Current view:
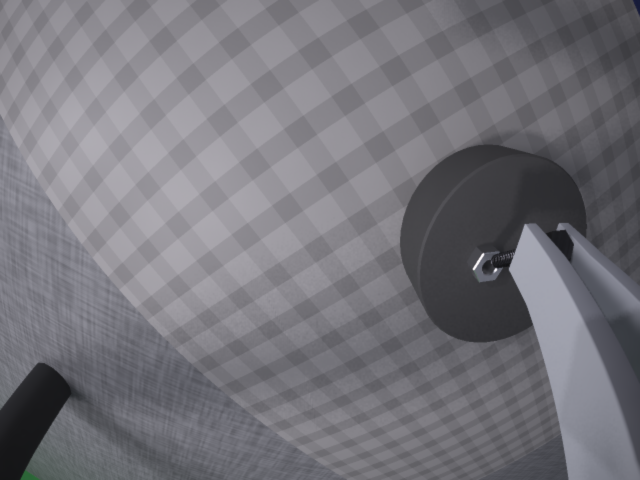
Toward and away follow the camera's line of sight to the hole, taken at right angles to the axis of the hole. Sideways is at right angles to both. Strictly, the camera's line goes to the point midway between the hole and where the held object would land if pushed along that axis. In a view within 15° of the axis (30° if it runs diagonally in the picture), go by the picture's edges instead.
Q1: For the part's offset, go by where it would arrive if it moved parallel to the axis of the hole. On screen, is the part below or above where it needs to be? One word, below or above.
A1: above

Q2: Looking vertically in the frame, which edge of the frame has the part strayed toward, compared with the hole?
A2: The top edge

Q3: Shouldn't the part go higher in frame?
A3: No

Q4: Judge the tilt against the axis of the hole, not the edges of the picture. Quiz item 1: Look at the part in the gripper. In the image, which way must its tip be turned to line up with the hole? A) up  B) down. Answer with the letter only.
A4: A

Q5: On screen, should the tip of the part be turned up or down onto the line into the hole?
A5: up

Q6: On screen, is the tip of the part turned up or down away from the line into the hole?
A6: down

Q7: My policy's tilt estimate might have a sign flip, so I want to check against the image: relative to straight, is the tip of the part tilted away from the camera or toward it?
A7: The tip is tilted away from the camera.

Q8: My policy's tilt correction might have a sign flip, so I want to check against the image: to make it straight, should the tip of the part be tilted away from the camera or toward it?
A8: The tip should be tilted toward the camera.

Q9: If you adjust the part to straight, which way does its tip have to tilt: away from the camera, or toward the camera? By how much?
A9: Toward the camera, 22 degrees
